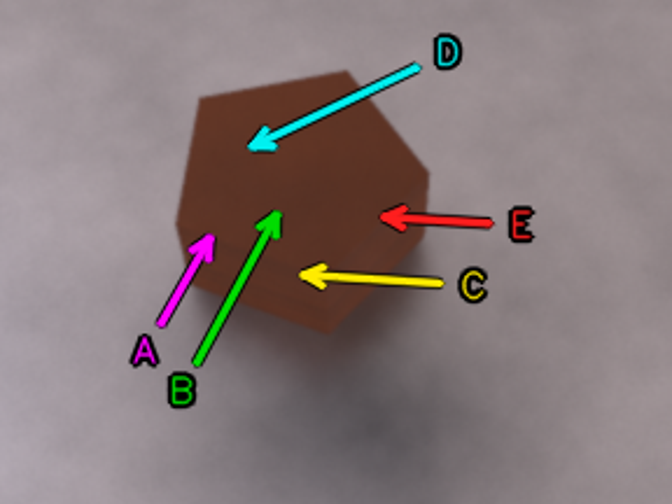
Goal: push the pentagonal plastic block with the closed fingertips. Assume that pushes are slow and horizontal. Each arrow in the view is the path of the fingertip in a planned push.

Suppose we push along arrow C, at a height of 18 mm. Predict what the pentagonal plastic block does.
It slides, and turns clockwise by about 25° (seen from above).
